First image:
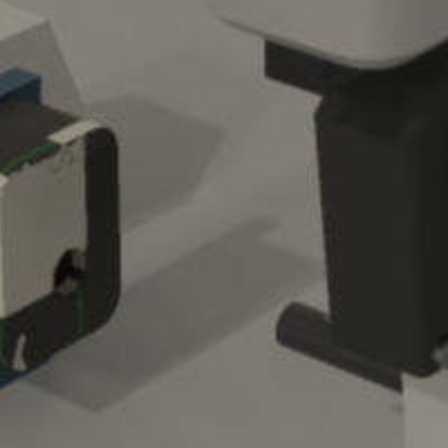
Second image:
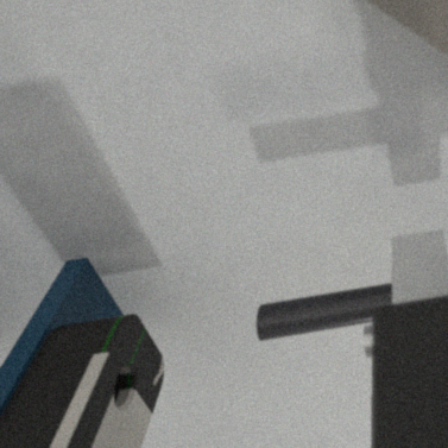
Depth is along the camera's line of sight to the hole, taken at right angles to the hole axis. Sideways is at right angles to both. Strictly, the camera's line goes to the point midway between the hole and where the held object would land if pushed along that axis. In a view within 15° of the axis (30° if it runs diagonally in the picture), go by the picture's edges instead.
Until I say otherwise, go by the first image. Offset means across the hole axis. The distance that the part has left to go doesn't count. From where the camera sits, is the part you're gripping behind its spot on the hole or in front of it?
Behind

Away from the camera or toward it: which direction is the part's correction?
Toward the camera.

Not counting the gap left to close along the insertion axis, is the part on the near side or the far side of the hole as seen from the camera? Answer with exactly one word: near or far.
far

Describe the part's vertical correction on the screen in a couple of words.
Move it down
